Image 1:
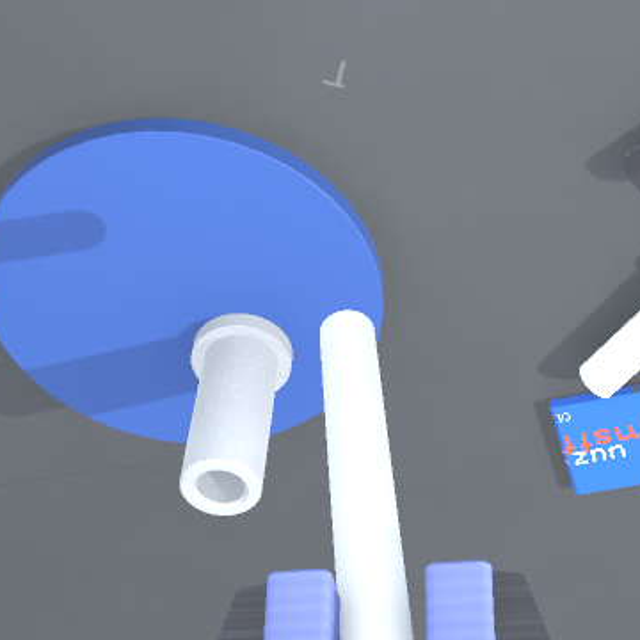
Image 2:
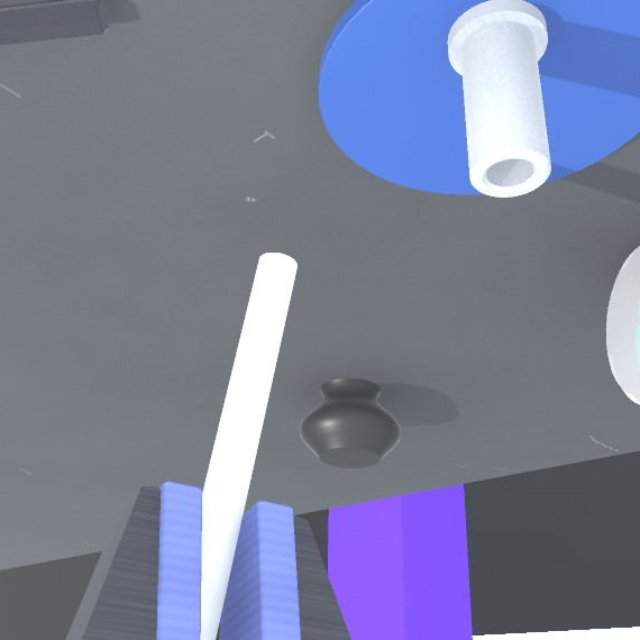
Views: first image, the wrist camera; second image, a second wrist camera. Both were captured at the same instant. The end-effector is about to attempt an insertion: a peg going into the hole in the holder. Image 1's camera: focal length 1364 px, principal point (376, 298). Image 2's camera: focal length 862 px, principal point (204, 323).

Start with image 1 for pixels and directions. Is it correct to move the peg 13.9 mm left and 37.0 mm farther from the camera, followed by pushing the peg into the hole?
Not yet. Tilt the peg's tail end 5.3° left and 7.0° farther from the camera, pivoting on its tip. Then make that move, and push it straight in.
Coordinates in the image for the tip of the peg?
(346, 333)
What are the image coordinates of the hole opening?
(220, 489)
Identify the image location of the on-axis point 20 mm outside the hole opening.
(201, 603)
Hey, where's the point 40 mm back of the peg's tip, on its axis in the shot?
(369, 565)
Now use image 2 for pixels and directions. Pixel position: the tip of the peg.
(278, 262)
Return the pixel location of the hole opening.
(510, 175)
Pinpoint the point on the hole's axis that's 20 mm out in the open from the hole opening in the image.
(521, 288)
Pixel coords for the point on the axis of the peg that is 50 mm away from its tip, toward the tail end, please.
(212, 548)
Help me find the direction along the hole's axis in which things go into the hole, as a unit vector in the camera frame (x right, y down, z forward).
[0.09, -0.88, 0.47]
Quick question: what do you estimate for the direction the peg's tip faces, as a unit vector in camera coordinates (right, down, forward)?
[0.23, -0.88, 0.42]
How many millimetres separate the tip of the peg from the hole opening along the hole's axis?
5.4 mm
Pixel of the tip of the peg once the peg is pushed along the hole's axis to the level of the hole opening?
(279, 237)
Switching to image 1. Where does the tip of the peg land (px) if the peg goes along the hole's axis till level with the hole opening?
(349, 304)
